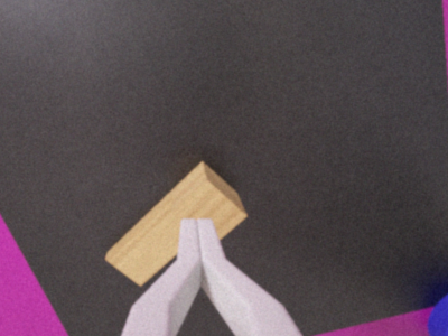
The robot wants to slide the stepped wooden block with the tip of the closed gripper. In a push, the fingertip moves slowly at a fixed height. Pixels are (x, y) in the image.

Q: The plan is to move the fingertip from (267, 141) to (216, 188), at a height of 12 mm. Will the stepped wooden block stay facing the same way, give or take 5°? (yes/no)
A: yes
